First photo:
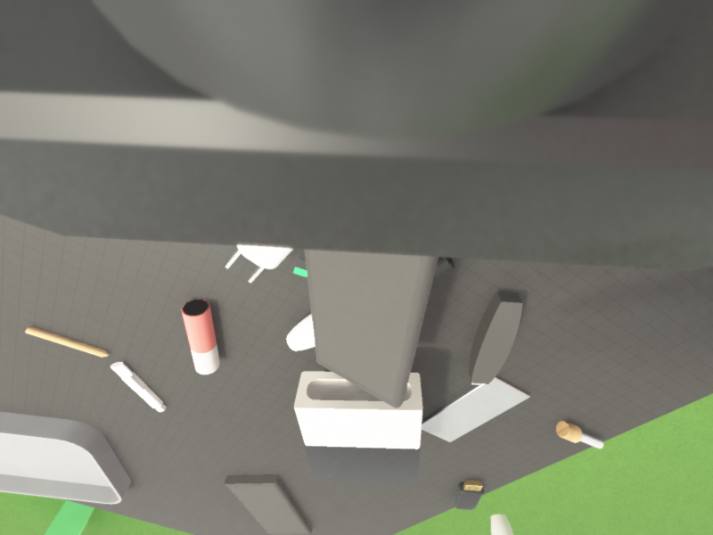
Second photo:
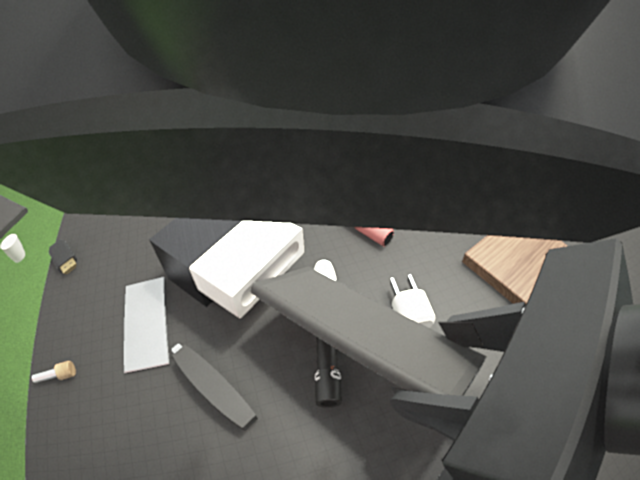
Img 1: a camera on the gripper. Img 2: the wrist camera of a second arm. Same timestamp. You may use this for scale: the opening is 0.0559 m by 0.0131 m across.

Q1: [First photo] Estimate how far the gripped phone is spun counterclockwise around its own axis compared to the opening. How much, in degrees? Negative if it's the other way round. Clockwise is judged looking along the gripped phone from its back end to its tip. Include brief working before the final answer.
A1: Across its tip, its midline runs from [318, 356] to [402, 403]
Matched to the opening, that would run from [309, 375] to [407, 381]
So it's rolled about 28° clockwise
=> -28

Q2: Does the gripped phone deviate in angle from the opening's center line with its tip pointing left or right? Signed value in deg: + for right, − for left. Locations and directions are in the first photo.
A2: -4

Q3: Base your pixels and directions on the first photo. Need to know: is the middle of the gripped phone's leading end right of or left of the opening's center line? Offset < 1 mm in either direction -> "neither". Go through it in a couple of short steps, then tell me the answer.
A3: Tip at [358, 378], opening at [358, 389]
Gap along the axis ≈ 8.7 mm
Pushed straight in, it lands at [359, 388]
Its miss has a component of 0.9 px right
Scale that way ≈ 1.88 px/mm
Offset = 0.9 / 1.88 = 0.5 mm
=> neither

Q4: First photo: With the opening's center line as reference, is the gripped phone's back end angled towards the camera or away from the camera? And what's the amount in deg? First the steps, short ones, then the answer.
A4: If it were straight, the gripped phone would be seen about 37° from end-on
It's seen about 29° from end-on
Its back end leans 37 - 29 = 8° towards the camera, so its tip points away from the camera
=> Towards, 8 degrees

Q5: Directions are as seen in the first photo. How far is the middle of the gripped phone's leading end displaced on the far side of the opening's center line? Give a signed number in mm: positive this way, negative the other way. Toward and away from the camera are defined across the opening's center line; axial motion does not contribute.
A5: 0.5

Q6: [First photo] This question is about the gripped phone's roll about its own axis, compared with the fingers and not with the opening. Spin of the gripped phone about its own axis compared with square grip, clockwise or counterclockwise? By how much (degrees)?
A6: Clockwise, 28 degrees
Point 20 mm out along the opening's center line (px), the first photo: [355, 365]
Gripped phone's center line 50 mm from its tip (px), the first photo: [361, 319]
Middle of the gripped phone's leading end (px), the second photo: [282, 279]
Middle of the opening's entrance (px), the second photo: [271, 272]
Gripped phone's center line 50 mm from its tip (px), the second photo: [348, 317]
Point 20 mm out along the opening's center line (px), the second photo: [297, 286]
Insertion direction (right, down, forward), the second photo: [-0.82, -0.39, 0.42]
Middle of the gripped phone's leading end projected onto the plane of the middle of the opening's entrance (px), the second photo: [271, 273]
